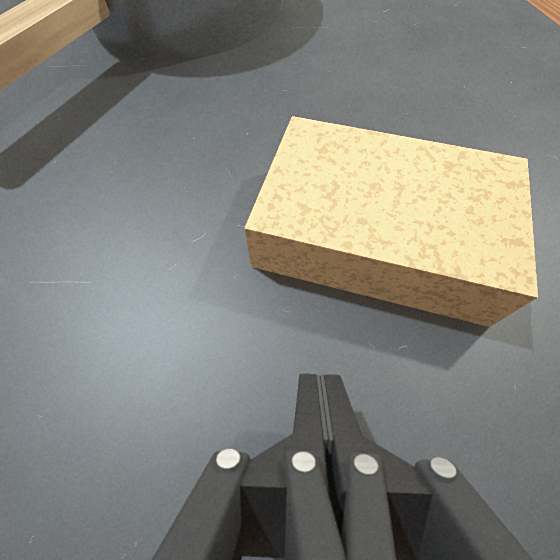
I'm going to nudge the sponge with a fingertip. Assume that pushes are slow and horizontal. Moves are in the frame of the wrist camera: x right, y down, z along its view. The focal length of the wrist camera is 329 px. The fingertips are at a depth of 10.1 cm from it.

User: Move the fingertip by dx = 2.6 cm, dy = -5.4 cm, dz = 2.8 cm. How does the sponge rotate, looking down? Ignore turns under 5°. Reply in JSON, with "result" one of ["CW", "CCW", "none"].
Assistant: {"result": "none"}

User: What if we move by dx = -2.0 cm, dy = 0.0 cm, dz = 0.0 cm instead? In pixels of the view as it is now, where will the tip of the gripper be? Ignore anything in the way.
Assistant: (253, 402)
